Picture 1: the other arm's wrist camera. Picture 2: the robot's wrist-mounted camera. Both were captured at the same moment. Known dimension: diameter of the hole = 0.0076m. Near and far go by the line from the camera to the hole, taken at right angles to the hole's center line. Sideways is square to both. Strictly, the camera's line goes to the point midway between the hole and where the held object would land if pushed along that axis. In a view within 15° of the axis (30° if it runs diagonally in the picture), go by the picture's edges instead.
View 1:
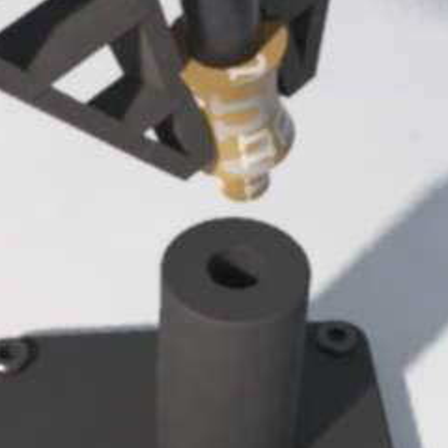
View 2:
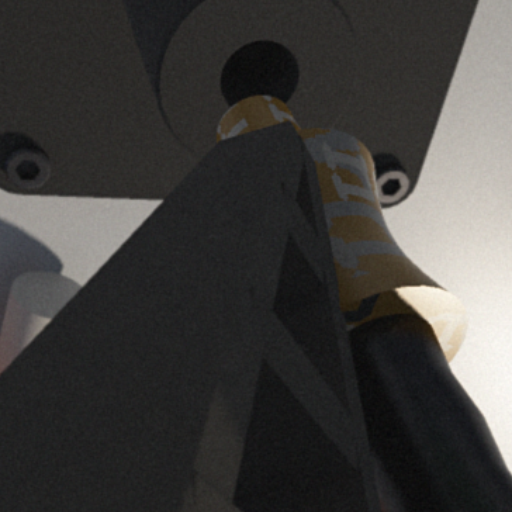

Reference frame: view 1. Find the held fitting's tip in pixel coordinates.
[244, 183]
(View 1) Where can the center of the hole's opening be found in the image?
[236, 267]
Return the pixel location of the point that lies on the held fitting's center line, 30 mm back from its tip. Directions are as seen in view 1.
[221, 16]
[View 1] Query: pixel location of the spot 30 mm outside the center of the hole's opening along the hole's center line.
[247, 89]
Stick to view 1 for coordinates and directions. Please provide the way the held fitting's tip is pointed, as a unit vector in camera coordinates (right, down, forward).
[0.08, 0.66, 0.75]
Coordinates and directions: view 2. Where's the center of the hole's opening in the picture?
[259, 79]
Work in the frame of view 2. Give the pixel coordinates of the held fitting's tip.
[252, 127]
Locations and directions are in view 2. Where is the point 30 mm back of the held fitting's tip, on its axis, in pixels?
[396, 401]
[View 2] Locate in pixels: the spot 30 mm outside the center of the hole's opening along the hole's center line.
[355, 263]
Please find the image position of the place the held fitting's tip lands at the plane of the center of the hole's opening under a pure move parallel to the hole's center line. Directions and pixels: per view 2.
[224, 66]
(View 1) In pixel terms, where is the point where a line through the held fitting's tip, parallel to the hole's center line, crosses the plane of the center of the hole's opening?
[240, 247]
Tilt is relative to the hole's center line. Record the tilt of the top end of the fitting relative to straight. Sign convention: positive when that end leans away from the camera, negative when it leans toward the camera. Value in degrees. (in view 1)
-9°
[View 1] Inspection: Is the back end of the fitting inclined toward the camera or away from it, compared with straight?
The back end is inclined 9° toward the camera.
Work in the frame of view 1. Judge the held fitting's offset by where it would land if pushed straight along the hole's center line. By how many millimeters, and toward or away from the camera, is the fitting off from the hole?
3.7 mm away from the camera.
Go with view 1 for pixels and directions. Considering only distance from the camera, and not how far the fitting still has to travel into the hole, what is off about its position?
It is too far from the camera
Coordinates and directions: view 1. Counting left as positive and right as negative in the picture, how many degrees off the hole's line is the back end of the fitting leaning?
7°
